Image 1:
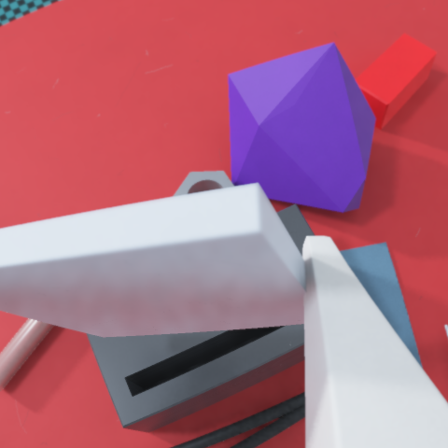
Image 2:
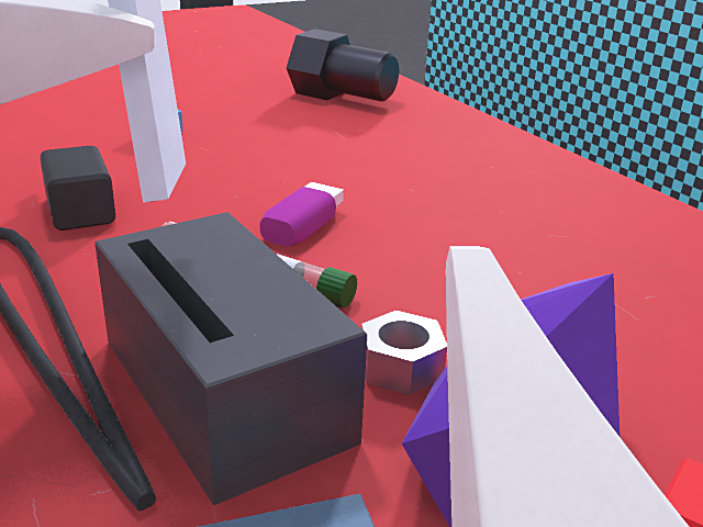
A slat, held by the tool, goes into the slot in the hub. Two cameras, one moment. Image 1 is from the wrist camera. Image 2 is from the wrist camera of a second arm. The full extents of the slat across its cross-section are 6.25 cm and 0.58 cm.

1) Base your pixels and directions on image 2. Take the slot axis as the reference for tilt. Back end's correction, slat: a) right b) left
a
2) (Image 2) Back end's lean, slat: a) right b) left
b
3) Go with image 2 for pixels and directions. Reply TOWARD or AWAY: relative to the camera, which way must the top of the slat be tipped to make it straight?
TOWARD
